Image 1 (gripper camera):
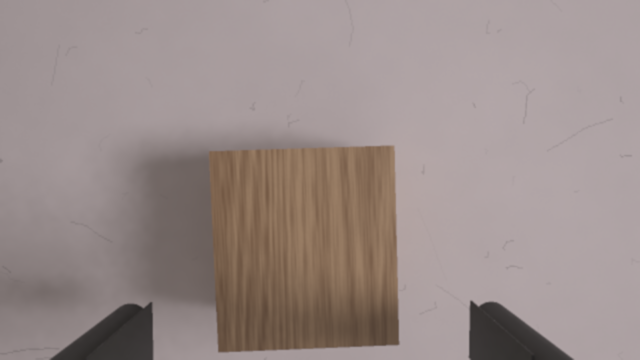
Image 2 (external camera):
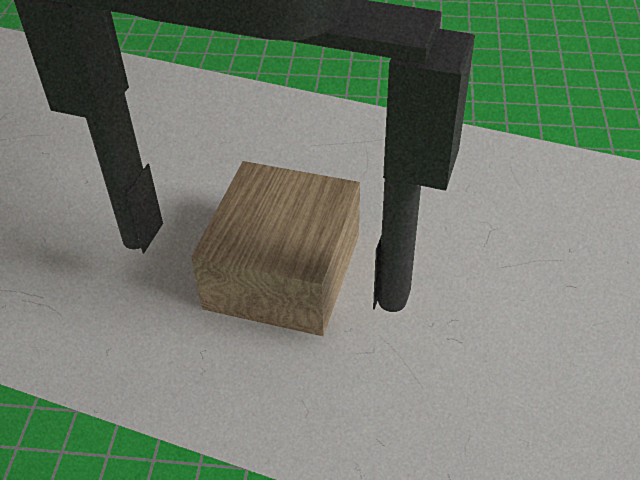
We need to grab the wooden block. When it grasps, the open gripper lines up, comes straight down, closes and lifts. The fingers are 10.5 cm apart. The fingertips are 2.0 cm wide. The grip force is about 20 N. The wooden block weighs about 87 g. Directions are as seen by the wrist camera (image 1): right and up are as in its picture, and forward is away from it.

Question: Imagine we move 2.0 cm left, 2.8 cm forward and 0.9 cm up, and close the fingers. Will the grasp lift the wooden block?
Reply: Yes.

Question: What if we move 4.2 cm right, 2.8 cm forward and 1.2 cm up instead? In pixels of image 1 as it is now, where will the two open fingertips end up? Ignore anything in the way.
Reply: (288, 273) and (546, 272)

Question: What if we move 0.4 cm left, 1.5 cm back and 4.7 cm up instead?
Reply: (118, 188) and (475, 188)

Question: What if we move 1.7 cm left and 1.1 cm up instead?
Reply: (101, 297) and (418, 296)
